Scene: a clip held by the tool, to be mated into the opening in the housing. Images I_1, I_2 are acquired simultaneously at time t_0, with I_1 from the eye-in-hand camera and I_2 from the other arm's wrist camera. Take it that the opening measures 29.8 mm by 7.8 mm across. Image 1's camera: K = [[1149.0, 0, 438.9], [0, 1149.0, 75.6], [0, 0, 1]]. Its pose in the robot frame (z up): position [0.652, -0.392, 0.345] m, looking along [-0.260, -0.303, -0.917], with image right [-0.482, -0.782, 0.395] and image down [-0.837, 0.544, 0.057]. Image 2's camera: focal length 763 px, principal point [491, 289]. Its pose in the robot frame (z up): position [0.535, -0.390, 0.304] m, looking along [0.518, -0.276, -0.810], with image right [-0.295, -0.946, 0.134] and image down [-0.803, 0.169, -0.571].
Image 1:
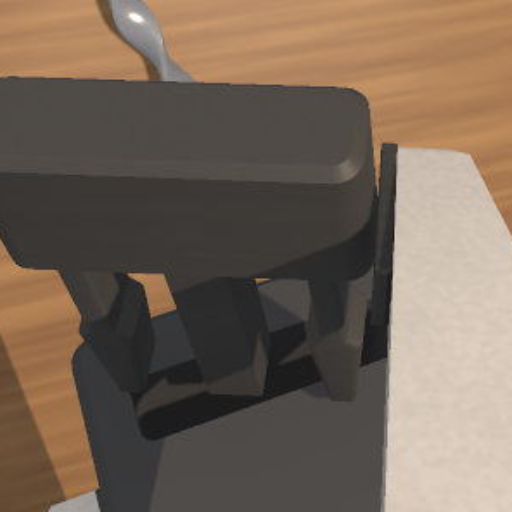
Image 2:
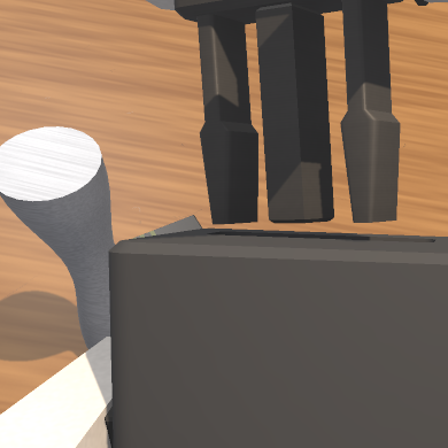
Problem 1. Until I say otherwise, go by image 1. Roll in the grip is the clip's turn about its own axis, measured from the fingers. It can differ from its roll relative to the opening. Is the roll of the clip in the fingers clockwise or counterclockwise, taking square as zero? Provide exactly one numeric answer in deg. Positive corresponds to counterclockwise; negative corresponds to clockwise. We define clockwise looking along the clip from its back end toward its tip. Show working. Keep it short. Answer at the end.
Across its tip, its midline runs from [124, 363] to [358, 373]
Square in the fingers, that would run from [124, 366] to [358, 369]
So it's rolled about 2° clockwise
Final answer: -2
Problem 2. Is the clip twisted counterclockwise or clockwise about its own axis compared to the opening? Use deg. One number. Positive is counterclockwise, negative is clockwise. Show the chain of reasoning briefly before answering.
Across its tip, its midline runs from [124, 363] to [358, 373]
Matched to the opening, that would run from [124, 412] to [352, 326]
So it's rolled about 26° clockwise
Final answer: -26
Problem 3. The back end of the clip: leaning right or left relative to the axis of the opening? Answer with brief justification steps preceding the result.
Tip at [241, 368]
30 mm back along its center line: [193, 219]
If it were straight, that would be at [215, 213]
The difference has a component of 22.5 px left
At about 11.42 px/mm, that's 22.5 / 11.42 = 2.0 mm
Its back end leans asin(2.0 / 30) = 4° that way, so its tip points right
Final answer: left
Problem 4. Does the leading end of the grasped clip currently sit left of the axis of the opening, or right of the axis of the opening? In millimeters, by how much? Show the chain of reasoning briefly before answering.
Tip at [241, 368], opening at [268, 366]
Gap along the axis ≈ 1.8 mm
Pushed straight in, it lands at [242, 375]
Its miss has a component of 26.8 px left
Scale that way ≈ 9.18 px/mm
Offset = 26.8 / 9.18 = 2.9 mm
Final answer: left, 2.9 mm
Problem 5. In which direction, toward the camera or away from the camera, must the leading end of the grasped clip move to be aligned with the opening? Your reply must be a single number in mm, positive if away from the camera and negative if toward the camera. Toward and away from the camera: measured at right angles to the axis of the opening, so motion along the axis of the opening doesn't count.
0.6
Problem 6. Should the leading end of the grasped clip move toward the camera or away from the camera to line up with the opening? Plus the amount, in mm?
away, 0.6 mm
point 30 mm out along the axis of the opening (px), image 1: [249, 214]
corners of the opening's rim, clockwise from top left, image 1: [126, 381], [380, 295], [405, 351], [143, 444]
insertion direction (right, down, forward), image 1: [-0.05, 0.66, 0.75]
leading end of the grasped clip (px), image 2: [302, 222]
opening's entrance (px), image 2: [324, 236]
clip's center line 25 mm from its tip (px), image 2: [291, 30]
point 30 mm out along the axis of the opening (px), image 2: [327, 6]
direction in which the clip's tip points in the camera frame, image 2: [0.03, 0.99, 0.13]
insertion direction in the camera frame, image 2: [-0.04, 0.99, 0.13]
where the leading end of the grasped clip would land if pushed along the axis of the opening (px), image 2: [302, 236]
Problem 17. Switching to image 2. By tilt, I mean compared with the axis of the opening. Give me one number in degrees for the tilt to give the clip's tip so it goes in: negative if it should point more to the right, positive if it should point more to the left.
+4°
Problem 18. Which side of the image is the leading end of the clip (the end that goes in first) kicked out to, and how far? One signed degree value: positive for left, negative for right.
-4°
